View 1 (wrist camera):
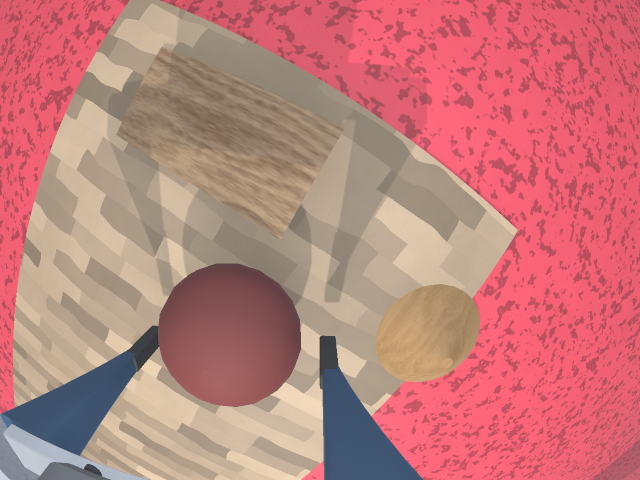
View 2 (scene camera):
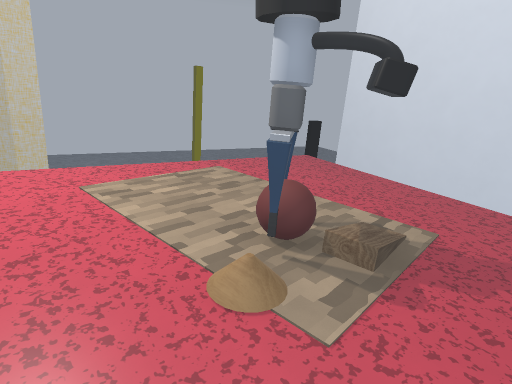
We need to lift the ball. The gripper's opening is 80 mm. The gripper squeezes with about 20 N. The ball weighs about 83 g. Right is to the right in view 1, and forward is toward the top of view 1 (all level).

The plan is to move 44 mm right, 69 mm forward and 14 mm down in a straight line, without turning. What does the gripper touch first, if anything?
The ball
